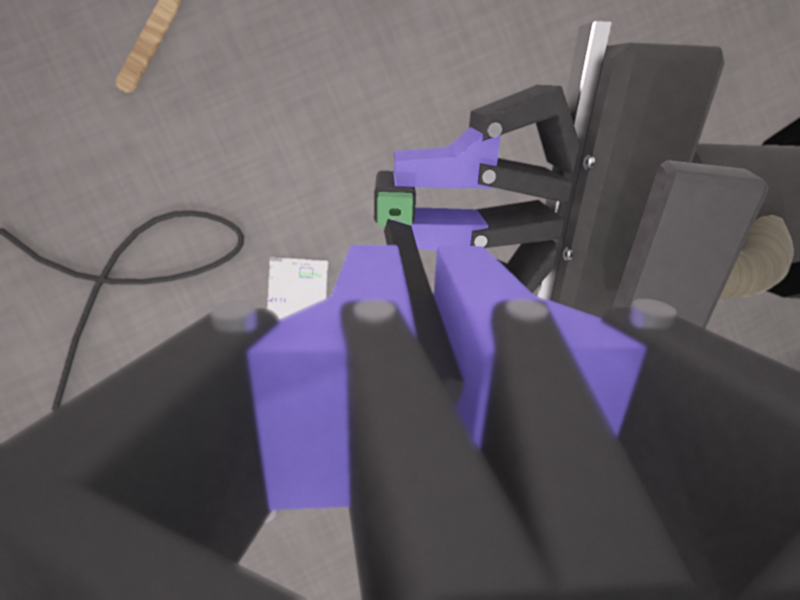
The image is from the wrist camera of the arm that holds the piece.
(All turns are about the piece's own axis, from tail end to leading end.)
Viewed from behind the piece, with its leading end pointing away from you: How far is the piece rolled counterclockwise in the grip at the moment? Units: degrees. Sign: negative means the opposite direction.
-16.2
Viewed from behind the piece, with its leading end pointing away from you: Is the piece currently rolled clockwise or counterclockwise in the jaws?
clockwise
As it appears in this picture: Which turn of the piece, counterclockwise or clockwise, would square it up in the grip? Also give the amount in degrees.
16.2 deg counterclockwise
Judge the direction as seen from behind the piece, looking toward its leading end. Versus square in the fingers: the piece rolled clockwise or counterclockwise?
clockwise
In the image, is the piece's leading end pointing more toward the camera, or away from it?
away
